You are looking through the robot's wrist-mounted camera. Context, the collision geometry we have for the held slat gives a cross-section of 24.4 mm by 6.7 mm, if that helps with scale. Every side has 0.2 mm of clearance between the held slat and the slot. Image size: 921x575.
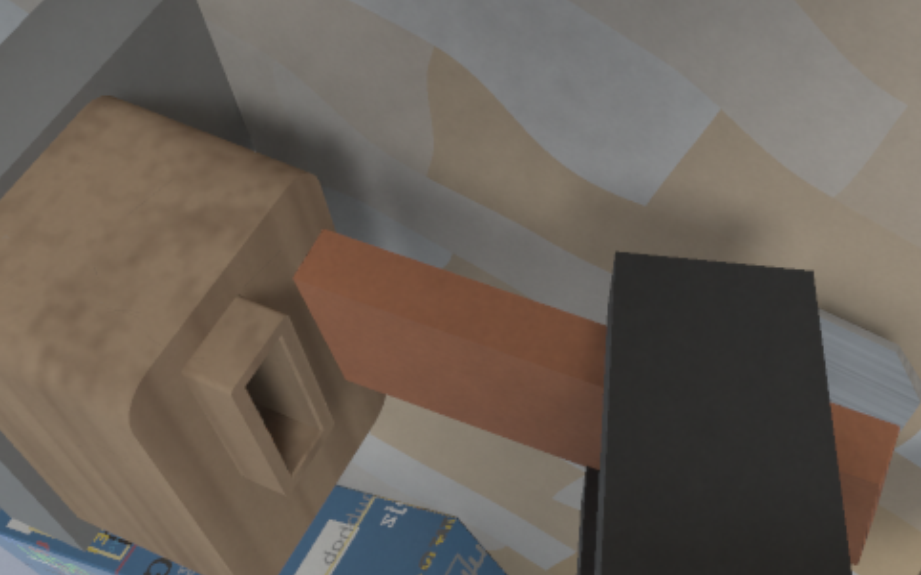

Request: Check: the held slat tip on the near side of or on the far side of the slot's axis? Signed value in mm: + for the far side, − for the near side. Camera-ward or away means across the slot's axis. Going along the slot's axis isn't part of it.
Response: -15
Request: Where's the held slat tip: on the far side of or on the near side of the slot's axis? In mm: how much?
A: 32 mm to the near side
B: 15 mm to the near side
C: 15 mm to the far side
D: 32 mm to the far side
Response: B
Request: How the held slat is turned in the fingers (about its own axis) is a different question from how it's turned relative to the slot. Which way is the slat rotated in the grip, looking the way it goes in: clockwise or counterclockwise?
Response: counterclockwise
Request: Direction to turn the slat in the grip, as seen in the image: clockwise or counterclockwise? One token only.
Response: clockwise
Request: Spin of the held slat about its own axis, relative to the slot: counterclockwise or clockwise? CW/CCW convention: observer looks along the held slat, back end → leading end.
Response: Counterclockwise
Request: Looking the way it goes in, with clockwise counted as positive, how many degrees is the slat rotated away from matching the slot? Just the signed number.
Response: -3
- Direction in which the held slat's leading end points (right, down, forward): [-0.93, -0.31, 0.18]
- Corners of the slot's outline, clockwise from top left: [280, 338], [322, 431], [293, 475], [246, 386]
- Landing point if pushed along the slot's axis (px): [284, 287]
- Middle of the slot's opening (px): [287, 410]
